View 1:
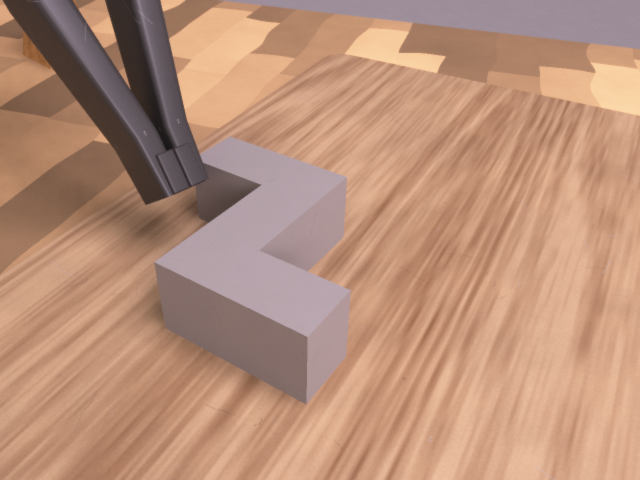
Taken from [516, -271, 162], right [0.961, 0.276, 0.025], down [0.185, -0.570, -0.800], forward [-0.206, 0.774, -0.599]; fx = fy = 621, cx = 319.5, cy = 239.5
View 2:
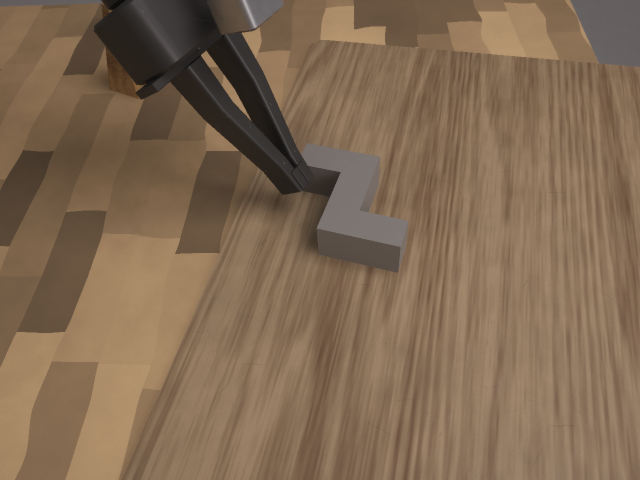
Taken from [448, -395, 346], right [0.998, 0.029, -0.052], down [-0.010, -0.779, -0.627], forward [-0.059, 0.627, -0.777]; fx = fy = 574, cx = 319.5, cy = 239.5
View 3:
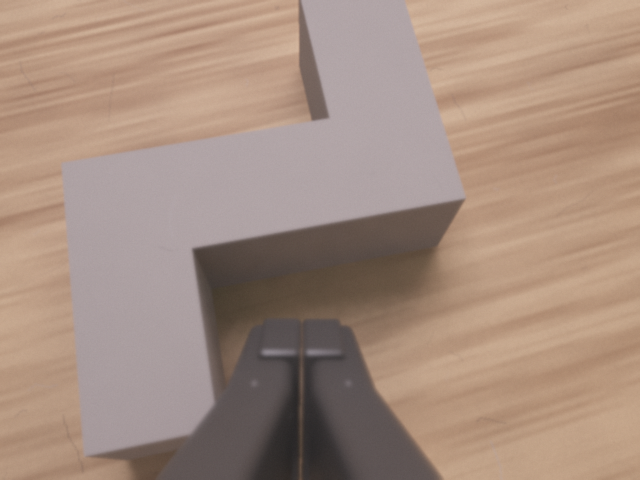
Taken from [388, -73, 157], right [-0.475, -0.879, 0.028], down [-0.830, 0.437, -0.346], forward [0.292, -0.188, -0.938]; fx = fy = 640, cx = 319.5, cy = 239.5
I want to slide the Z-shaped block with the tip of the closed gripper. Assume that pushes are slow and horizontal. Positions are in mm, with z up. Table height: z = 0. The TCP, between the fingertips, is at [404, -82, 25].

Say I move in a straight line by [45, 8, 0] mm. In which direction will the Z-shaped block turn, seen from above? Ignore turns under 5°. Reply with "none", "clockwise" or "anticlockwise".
clockwise

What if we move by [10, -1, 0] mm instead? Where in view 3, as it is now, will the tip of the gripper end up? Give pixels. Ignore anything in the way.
[284, 332]

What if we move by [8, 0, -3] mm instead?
[283, 347]

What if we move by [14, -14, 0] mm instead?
[329, 287]

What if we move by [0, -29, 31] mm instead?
[455, 268]
